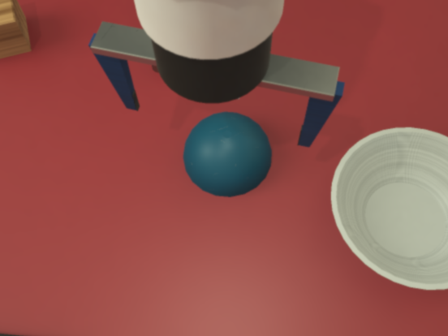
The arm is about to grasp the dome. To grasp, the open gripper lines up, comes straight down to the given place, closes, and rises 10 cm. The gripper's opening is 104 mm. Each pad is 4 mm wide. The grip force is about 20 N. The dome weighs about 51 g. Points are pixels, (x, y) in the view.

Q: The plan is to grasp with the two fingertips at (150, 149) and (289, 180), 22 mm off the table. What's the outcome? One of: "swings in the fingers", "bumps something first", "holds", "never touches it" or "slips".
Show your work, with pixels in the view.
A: Way in: clear.
The fingers overlap it by 8 mm from their tips.
They meet a corner or a slope.
That's too steep for friction to hold.
Answer: slips
